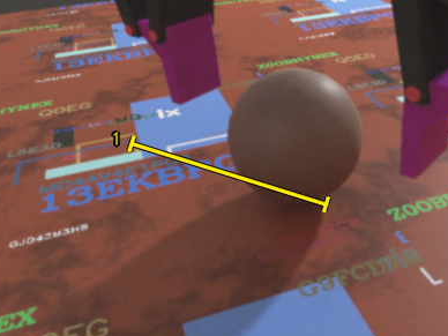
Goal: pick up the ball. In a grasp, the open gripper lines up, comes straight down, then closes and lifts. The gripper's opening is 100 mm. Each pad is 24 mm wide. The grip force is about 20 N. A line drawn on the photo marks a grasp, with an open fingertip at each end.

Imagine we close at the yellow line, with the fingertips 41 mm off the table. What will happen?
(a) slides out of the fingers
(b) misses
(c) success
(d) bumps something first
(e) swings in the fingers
b
